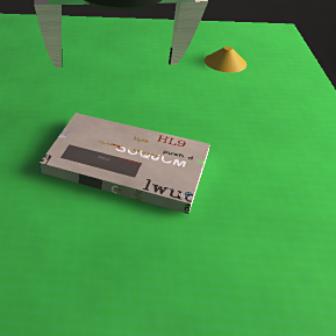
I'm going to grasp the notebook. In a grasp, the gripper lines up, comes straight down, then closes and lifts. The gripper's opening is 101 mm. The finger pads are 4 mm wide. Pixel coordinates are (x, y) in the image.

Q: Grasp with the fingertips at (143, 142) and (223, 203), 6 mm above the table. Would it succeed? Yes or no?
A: No
